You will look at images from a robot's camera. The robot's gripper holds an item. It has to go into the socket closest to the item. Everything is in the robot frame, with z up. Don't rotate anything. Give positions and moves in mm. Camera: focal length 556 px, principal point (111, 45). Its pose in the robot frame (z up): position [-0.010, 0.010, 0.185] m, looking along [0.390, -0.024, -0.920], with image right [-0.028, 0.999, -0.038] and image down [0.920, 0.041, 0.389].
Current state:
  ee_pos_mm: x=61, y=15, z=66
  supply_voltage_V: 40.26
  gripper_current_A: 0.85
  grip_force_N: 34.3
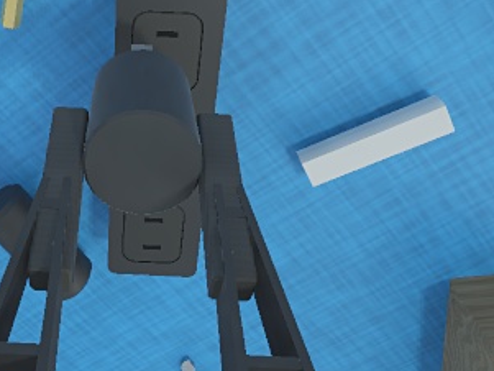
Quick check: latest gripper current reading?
0.85 A
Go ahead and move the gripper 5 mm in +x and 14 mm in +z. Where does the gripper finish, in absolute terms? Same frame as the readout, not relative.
x=66, y=15, z=80
